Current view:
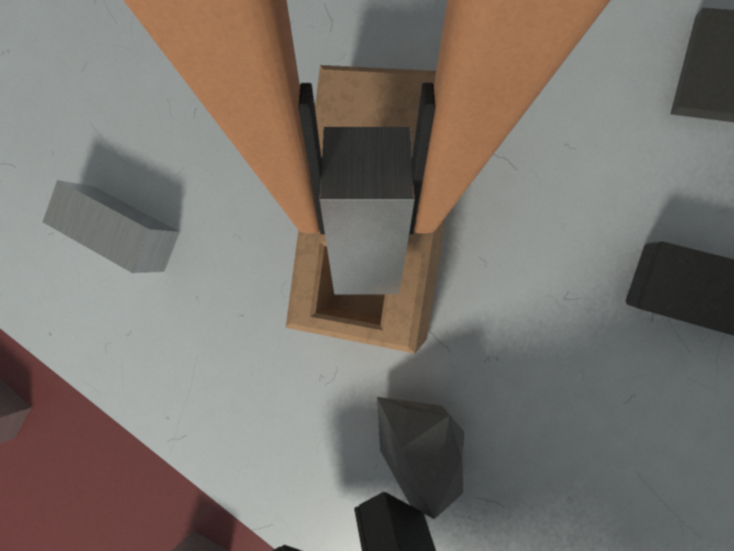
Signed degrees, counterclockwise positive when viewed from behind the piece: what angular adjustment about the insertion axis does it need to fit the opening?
-12
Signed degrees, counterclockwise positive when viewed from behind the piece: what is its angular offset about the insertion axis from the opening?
+12
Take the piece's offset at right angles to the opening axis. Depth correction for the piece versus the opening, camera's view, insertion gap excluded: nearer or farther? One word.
farther
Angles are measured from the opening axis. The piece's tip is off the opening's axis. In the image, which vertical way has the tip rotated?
Down
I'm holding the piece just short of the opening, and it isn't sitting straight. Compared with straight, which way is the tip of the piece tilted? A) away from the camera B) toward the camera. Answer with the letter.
A
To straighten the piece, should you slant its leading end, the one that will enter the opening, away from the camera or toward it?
toward
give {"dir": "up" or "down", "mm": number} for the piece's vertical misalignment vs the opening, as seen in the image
{"dir": "up", "mm": 5.0}
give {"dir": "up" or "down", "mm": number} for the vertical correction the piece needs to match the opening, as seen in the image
{"dir": "down", "mm": 5.0}
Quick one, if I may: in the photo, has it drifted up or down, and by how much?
Up, 5.0 mm
